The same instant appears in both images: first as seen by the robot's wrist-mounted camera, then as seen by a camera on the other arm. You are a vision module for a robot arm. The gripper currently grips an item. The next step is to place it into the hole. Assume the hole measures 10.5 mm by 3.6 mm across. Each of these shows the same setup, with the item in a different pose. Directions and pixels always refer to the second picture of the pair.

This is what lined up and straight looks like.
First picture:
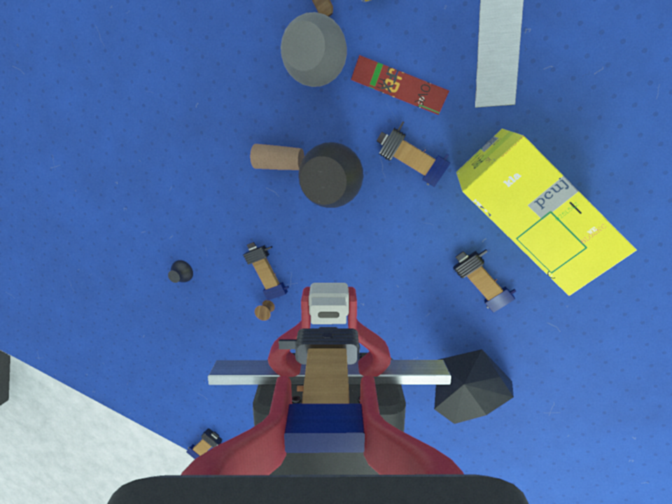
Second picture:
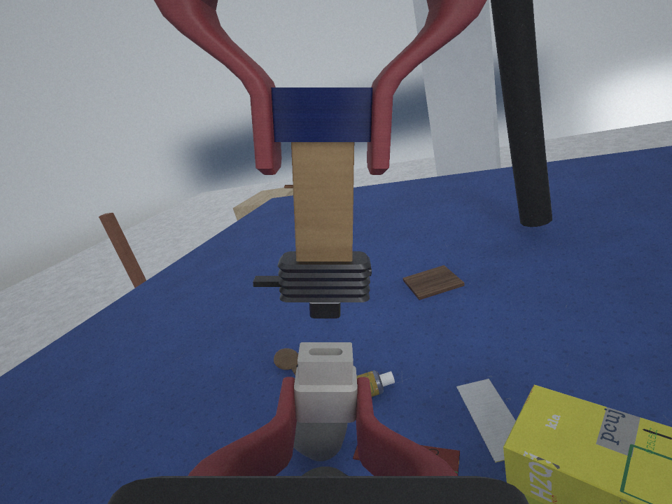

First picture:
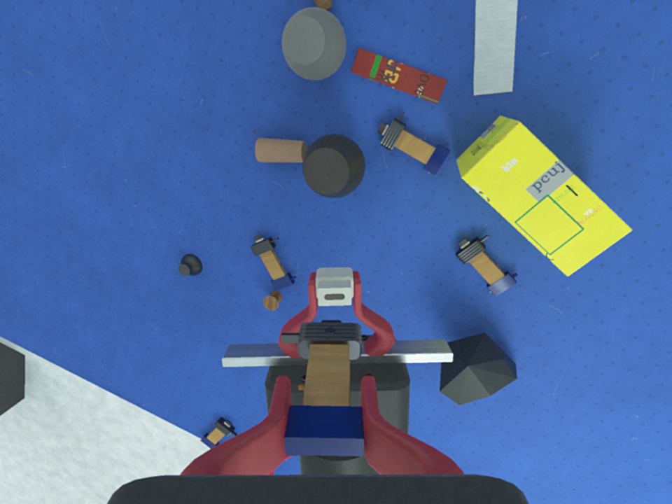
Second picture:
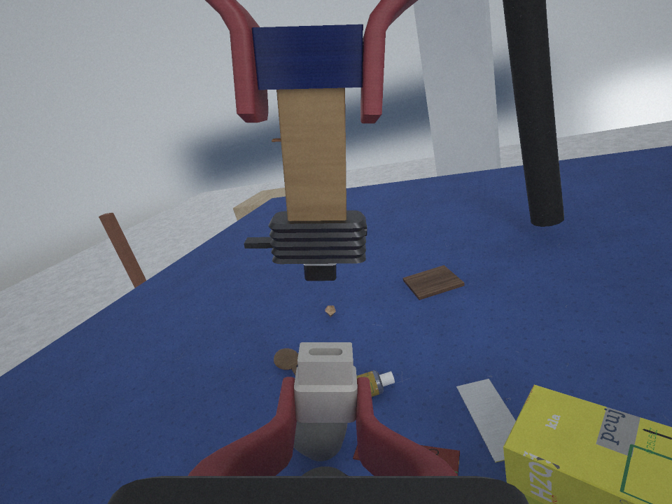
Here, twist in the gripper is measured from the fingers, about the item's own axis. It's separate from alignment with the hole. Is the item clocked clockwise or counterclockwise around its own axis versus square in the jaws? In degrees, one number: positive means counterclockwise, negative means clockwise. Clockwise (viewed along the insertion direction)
0
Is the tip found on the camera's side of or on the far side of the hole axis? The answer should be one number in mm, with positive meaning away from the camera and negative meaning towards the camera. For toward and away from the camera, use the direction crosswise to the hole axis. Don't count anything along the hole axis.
0.7
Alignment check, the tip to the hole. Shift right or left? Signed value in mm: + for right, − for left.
1.2
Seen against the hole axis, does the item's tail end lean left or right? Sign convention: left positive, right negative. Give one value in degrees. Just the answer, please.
2
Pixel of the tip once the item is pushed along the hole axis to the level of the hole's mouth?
x=321, y=350

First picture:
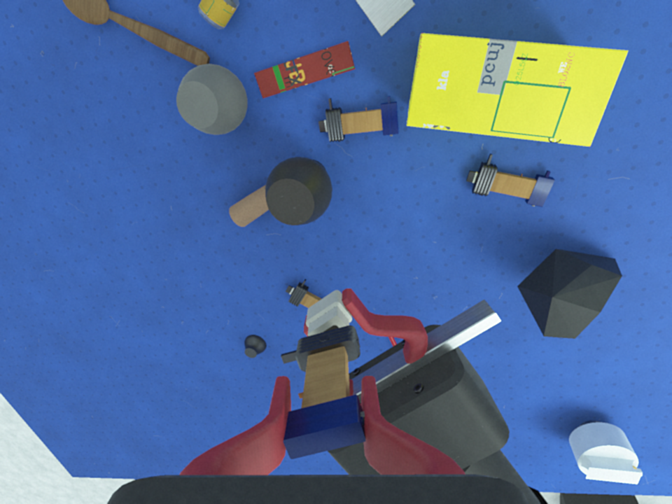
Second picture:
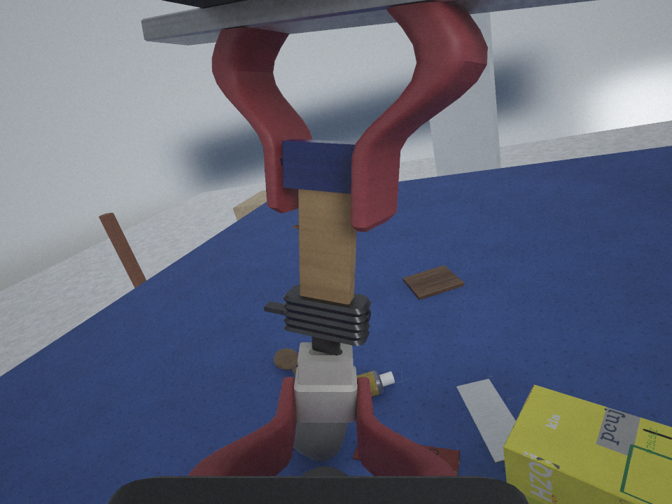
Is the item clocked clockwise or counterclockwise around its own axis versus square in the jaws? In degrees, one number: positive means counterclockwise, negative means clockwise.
17
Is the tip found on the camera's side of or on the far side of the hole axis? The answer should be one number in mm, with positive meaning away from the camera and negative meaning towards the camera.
0.0
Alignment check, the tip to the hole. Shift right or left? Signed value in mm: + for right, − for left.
-0.1
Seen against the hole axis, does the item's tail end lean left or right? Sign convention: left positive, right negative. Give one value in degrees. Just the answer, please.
-1
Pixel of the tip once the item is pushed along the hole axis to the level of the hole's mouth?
x=326, y=351

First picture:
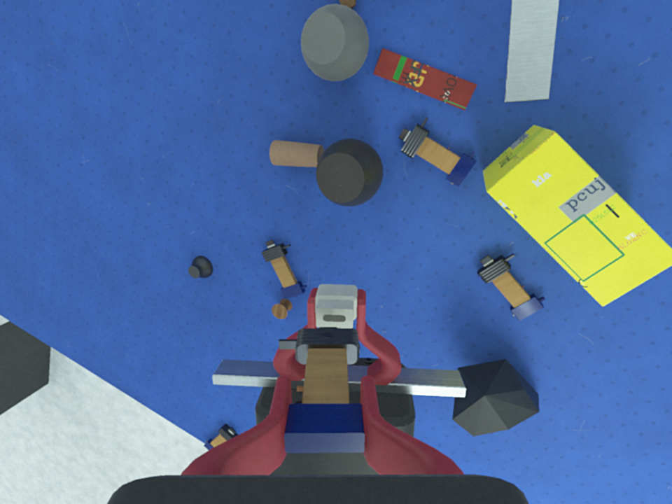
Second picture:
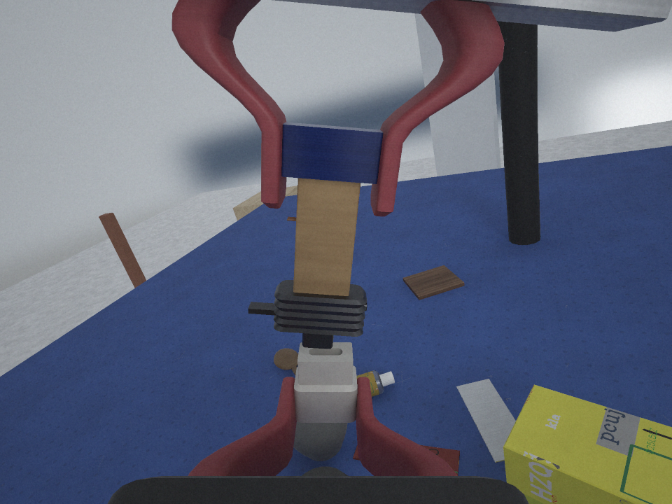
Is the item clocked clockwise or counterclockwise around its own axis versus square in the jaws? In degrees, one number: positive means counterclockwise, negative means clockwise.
0
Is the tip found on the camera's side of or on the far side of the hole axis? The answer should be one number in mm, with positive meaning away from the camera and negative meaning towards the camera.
-2.9
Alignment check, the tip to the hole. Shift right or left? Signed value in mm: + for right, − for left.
2.5
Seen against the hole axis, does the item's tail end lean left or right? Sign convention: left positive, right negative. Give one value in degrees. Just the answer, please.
-5
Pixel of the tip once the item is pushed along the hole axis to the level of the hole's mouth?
x=317, y=357

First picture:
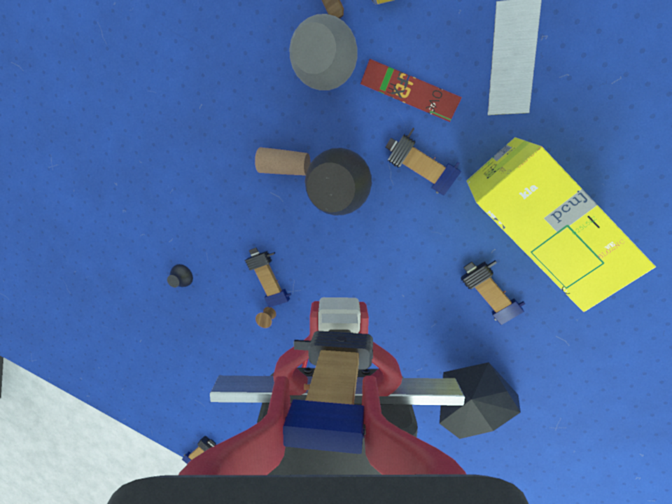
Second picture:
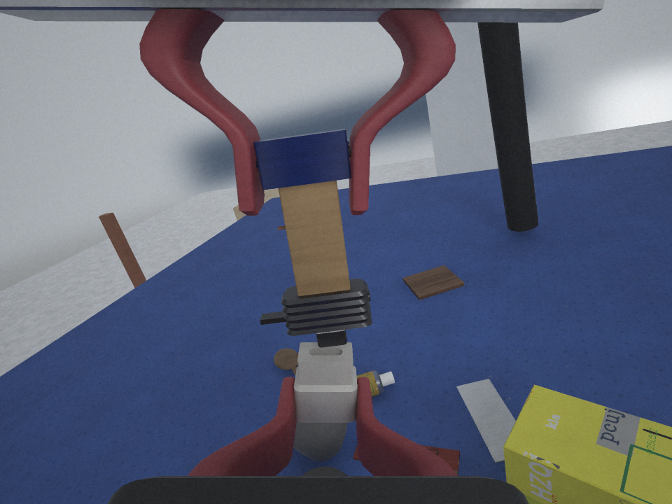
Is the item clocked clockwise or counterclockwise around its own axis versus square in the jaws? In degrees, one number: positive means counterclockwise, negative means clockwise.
0
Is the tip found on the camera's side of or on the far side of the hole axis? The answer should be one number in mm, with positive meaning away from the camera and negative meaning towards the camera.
0.8
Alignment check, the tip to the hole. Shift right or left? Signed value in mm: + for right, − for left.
-2.2
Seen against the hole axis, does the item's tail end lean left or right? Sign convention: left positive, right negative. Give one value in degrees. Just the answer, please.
7
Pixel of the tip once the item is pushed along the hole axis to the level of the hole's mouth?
x=332, y=350

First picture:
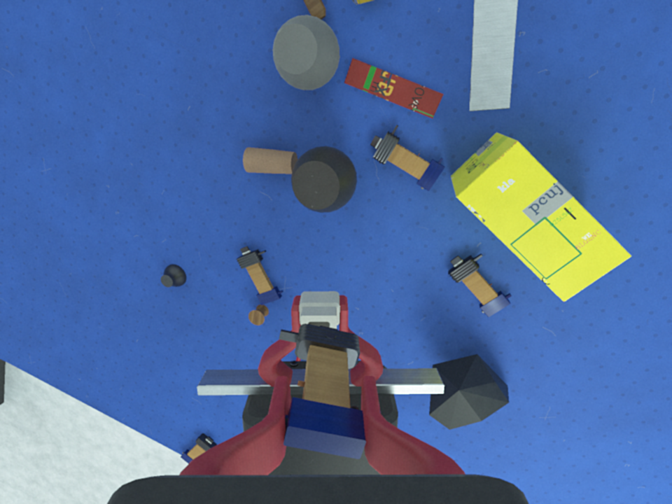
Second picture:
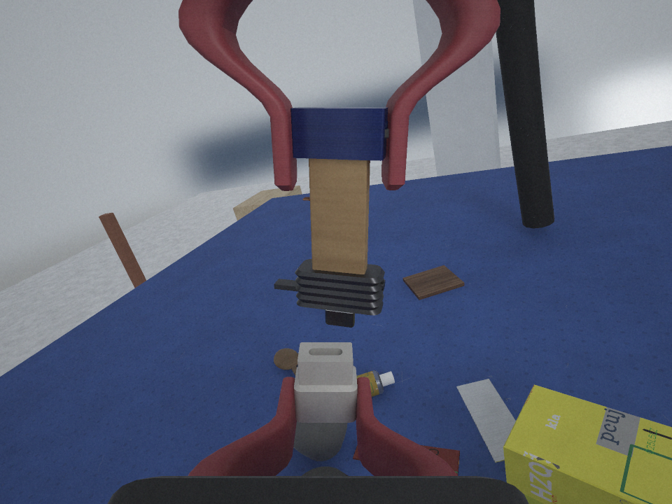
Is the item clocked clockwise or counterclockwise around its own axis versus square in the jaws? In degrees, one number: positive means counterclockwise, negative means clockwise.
-14
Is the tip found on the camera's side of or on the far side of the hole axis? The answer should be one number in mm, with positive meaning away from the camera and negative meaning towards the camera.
2.7
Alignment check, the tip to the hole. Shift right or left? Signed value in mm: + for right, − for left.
-4.5
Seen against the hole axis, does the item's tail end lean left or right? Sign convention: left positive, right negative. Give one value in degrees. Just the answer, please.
0
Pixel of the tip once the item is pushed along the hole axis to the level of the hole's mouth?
x=339, y=346
